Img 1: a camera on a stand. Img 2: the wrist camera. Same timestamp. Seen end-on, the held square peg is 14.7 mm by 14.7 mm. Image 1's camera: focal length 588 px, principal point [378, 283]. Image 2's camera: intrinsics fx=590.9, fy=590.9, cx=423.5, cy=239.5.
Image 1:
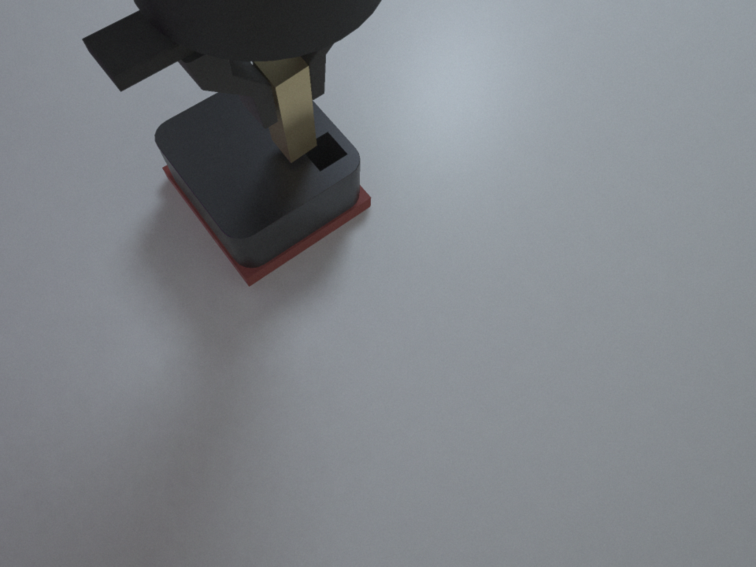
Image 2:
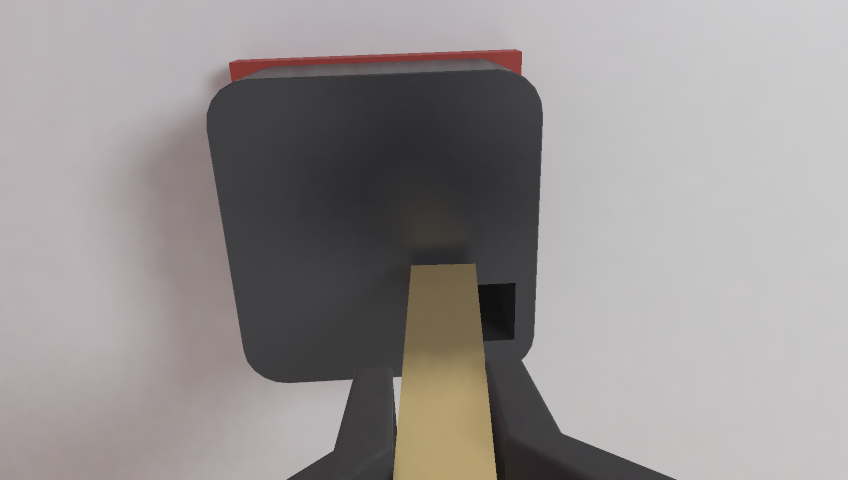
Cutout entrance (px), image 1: [324, 151]
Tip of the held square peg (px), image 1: [294, 142]
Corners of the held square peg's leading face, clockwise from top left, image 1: [271, 139], [297, 122], [316, 145], [291, 163]
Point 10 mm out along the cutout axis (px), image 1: [323, 138]
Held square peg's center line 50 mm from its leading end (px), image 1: [283, 79]
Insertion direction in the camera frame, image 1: [-0.04, 0.38, 0.92]
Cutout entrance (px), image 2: [483, 313]
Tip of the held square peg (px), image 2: [444, 291]
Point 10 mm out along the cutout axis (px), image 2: [489, 333]
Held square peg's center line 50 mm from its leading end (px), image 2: [445, 462]
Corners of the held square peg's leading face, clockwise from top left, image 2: [411, 265], [475, 263], [475, 316], [414, 317]
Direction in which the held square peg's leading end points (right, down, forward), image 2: [0.03, -0.48, 0.88]
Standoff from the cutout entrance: 5 mm
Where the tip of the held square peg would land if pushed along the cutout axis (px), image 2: [442, 282]
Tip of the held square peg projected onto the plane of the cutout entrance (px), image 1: [295, 148]
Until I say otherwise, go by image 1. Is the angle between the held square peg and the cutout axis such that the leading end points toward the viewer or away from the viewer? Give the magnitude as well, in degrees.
Away, 8 deg
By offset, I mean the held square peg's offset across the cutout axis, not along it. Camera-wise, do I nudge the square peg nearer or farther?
nearer
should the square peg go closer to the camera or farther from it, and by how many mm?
closer to the camera, 3 mm
